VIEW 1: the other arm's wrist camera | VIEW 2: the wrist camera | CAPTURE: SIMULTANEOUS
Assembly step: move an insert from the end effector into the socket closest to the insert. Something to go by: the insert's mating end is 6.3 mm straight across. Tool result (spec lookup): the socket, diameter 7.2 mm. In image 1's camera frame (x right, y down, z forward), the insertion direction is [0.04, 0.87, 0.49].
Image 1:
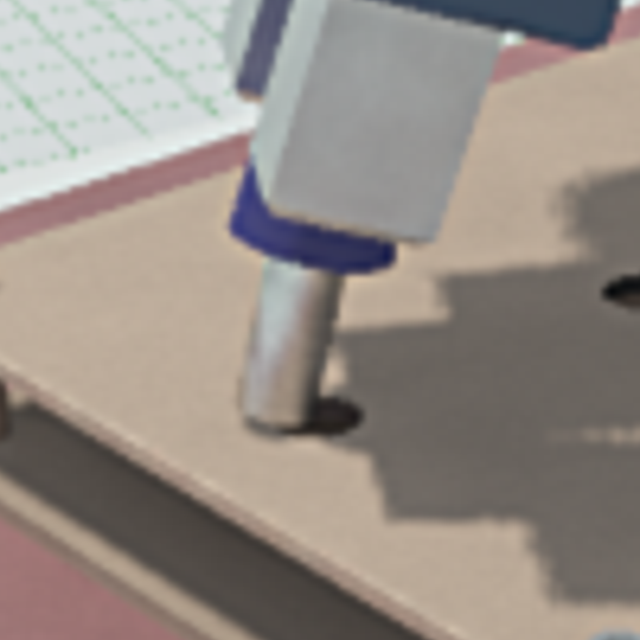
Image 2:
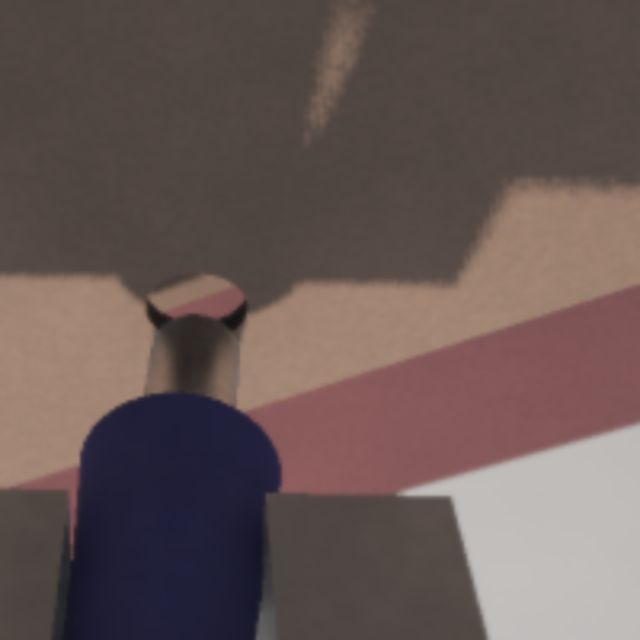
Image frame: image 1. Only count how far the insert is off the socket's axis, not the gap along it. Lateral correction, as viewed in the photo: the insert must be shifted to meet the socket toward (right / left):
Right
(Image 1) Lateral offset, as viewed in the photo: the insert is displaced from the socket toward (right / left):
Left
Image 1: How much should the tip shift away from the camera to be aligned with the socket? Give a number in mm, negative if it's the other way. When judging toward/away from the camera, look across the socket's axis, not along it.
0
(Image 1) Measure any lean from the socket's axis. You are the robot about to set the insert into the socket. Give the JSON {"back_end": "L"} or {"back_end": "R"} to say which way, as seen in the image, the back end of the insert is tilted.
{"back_end": "R"}
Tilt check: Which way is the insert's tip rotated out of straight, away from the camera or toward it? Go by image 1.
The tip is rotated 5.9° toward the camera.
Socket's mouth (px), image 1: (316, 417)
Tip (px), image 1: (274, 410)
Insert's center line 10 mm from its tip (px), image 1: (301, 287)
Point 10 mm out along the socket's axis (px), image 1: (311, 297)
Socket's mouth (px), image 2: (196, 308)
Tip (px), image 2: (196, 349)
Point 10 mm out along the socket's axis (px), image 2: (195, 424)
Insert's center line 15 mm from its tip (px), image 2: (178, 488)
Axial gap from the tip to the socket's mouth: 1 mm
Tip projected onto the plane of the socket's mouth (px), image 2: (196, 338)
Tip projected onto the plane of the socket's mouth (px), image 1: (274, 421)
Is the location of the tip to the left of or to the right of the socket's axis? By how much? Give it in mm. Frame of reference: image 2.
0 mm
